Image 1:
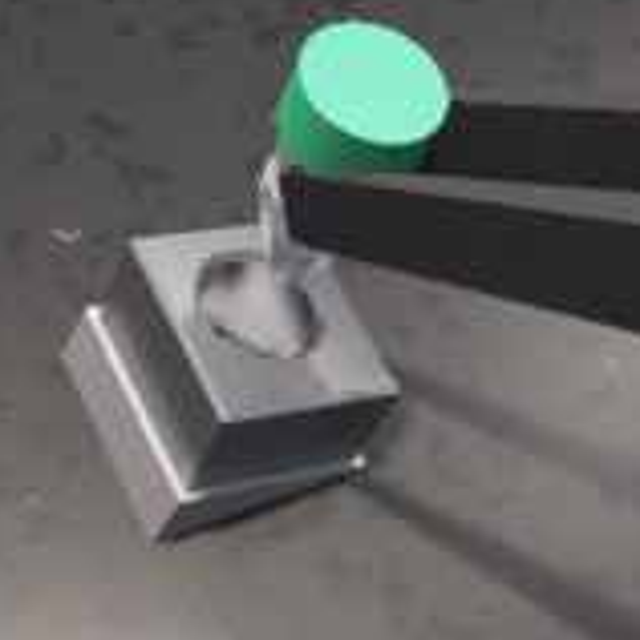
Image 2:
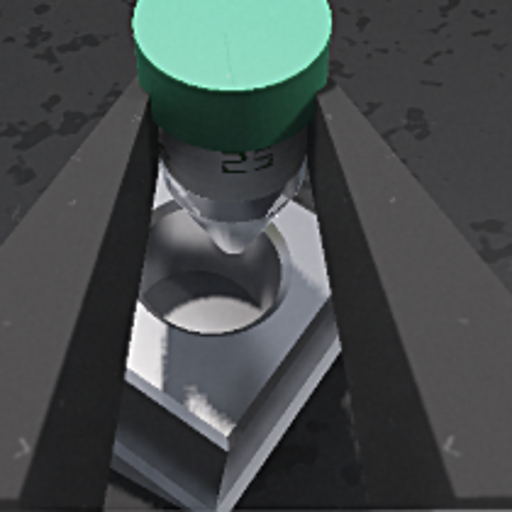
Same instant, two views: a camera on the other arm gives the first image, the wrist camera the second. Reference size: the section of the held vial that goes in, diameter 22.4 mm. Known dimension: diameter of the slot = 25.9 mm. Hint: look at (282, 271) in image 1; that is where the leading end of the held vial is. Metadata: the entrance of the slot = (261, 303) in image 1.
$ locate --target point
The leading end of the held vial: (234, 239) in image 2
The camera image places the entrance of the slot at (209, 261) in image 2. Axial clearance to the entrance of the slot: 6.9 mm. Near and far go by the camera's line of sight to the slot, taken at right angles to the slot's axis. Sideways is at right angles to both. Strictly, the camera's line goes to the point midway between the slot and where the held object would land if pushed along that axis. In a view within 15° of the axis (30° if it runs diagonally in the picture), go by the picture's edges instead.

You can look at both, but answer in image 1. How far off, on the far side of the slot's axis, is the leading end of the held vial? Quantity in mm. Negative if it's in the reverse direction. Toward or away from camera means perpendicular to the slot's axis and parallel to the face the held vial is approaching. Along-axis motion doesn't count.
3.6
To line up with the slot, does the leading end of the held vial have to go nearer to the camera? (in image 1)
yes
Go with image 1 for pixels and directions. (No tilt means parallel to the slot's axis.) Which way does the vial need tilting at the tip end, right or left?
Left
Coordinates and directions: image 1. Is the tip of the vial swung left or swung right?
It's swung right.
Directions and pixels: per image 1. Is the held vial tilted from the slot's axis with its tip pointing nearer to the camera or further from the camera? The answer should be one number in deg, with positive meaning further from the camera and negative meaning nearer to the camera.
6.1
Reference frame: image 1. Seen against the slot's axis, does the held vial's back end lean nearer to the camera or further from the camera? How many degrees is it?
6.1° nearer
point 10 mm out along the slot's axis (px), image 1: (279, 269)
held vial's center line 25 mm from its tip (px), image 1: (323, 186)
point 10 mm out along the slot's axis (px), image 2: (214, 227)
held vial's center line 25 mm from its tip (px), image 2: (233, 144)
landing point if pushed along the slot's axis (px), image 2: (229, 262)
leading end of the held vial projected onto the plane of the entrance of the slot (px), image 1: (269, 294)
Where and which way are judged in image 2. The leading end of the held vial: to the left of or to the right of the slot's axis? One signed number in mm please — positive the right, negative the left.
3.6
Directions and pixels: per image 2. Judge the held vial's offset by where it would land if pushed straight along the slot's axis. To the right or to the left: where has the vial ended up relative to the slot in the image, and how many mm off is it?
To the right, 3.6 mm
